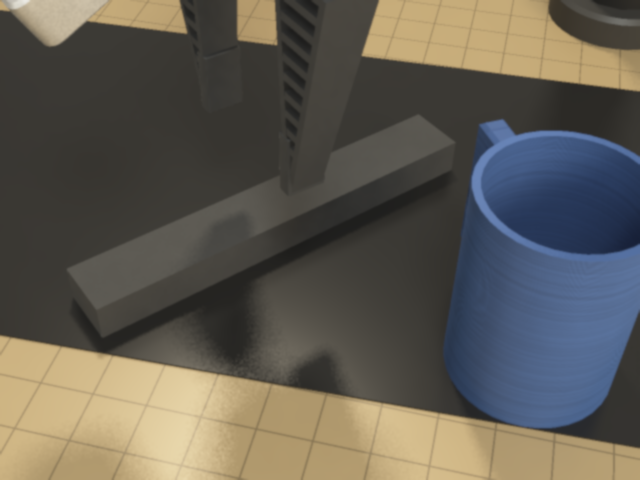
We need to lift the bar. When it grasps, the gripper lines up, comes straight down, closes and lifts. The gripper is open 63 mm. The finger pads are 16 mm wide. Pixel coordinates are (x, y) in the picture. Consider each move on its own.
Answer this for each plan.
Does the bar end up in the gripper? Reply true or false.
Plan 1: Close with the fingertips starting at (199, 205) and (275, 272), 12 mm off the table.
true
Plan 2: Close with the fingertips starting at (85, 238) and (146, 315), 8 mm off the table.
true
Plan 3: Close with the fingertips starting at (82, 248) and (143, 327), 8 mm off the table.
true
